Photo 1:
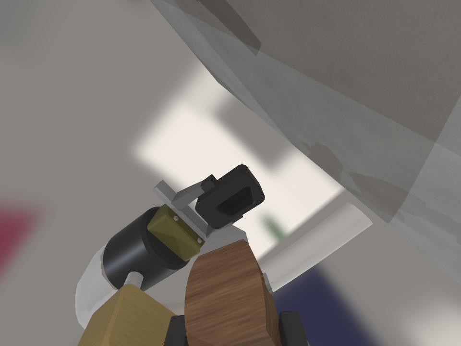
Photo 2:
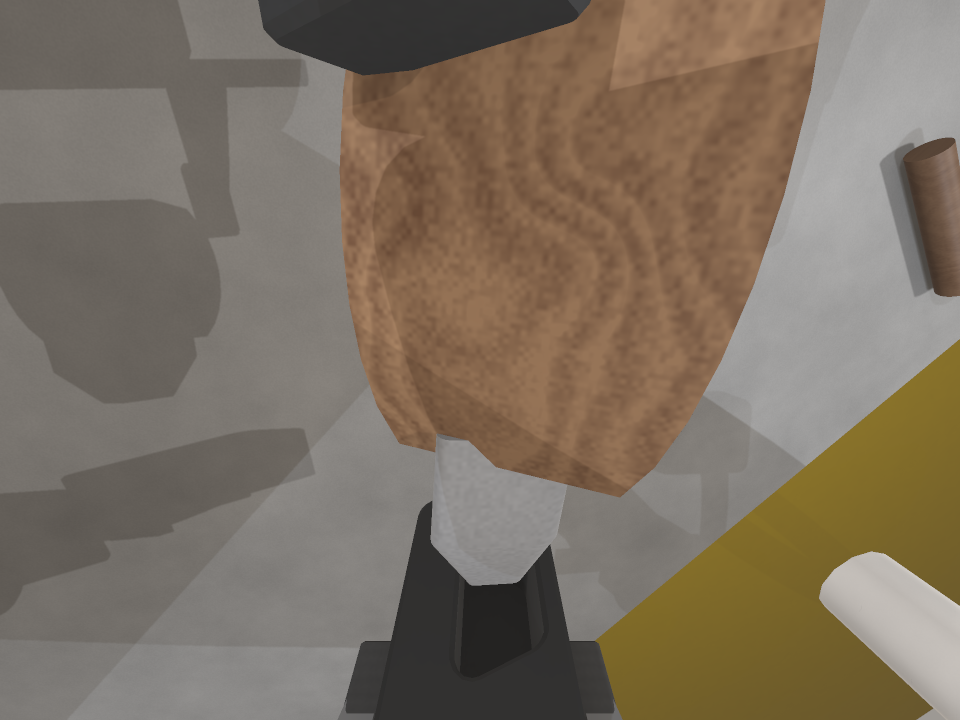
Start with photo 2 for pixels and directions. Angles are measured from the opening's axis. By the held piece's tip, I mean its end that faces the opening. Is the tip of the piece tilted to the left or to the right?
The tip is tilted to the left.

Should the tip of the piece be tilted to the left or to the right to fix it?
The tip should be tilted to the right.

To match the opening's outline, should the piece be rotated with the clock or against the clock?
against

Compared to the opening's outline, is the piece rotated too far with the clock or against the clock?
with

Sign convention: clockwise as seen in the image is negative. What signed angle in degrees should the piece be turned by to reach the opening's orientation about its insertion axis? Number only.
15

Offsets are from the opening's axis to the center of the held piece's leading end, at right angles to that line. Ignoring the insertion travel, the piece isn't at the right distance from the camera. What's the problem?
It's too close to the camera.

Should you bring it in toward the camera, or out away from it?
Out away from it

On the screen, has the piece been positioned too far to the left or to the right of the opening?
It has been positioned too far to the right.

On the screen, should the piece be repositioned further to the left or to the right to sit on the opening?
It should be repositioned further to the left.

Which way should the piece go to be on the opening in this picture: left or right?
left

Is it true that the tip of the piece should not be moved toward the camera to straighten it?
Yes
